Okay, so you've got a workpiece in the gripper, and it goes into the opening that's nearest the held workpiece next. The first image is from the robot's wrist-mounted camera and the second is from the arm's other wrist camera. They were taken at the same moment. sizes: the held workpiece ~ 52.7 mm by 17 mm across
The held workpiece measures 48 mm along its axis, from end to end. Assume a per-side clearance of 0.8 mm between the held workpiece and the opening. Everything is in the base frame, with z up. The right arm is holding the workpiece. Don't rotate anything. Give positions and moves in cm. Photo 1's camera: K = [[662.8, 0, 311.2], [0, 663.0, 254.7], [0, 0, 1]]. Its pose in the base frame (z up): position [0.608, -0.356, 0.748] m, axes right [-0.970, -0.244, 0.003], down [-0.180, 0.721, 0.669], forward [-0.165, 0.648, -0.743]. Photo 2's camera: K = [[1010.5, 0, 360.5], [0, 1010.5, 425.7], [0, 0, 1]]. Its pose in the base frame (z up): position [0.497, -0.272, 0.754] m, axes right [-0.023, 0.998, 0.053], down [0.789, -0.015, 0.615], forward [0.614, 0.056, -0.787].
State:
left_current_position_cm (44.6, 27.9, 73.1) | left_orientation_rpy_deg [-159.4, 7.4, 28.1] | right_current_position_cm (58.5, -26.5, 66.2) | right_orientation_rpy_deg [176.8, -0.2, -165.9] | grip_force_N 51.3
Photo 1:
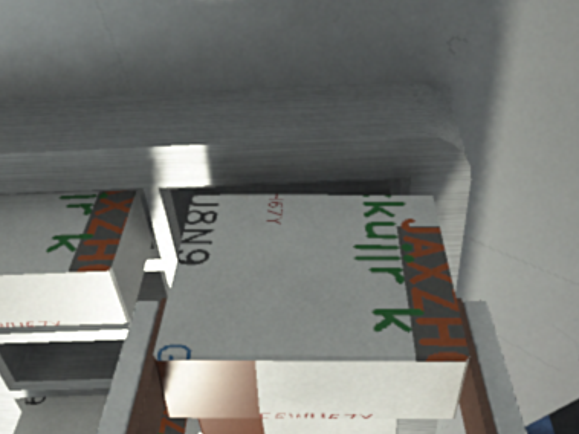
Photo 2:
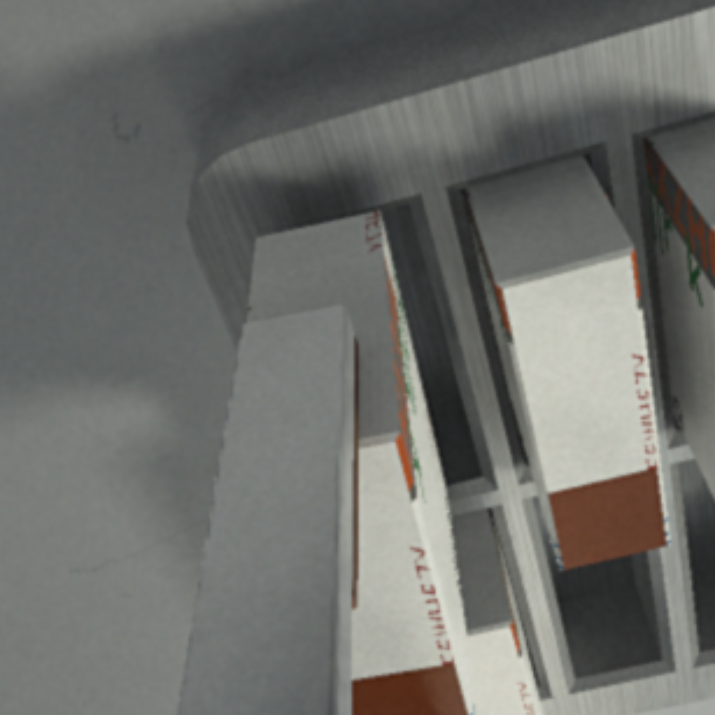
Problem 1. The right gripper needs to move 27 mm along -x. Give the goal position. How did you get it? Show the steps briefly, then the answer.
Now at (58.5, -26.5, 66.2)
Move by (-2.7, 0.0, 0.0)
x: 58.5 - 2.7 = 55.8
y: -26.5 + 0.0 = -26.5
z: 66.2 + 0.0 = 66.2
Answer: (55.8, -26.5, 66.2)
